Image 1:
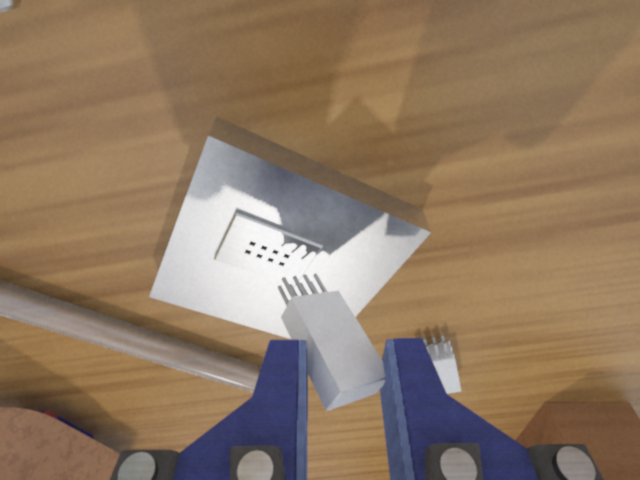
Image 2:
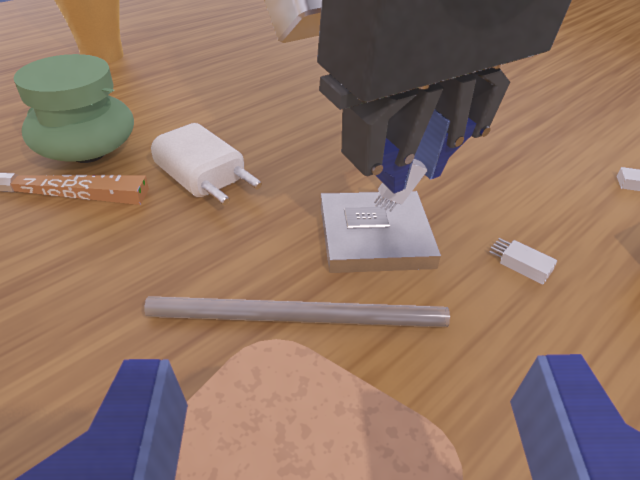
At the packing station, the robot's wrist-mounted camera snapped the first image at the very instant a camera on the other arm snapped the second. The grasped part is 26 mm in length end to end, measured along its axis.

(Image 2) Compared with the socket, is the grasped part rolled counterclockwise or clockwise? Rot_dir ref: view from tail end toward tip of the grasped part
counterclockwise

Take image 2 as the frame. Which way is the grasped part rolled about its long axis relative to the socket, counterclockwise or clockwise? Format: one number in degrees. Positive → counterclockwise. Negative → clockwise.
4
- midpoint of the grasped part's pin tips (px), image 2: [382, 207]
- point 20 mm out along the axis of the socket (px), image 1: [257, 333]
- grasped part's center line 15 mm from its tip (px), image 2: [401, 181]
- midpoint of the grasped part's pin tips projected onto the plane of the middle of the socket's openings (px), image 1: [297, 264]
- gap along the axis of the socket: 4.7 mm
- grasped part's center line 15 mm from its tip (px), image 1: [330, 341]
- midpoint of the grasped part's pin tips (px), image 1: [297, 280]
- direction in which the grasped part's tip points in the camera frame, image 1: [-0.44, -0.70, 0.57]
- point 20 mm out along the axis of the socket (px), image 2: [370, 179]
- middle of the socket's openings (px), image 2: [366, 216]
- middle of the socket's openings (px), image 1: [267, 254]

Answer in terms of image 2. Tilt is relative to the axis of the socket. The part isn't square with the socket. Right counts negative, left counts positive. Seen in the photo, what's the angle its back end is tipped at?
-25°

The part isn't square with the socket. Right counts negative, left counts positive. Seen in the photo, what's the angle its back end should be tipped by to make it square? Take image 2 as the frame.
25°

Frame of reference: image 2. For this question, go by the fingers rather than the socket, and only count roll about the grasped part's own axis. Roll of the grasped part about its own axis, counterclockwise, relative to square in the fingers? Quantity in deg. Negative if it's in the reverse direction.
-25

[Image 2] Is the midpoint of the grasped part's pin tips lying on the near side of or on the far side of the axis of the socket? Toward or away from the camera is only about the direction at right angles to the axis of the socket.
far side

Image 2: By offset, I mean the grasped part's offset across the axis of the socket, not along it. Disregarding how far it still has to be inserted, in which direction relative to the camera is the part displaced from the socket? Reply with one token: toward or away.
away
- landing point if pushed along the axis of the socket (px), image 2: [381, 215]

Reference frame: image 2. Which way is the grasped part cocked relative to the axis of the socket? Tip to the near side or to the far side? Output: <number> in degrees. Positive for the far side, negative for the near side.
-11

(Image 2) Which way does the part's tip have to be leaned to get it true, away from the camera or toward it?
Away
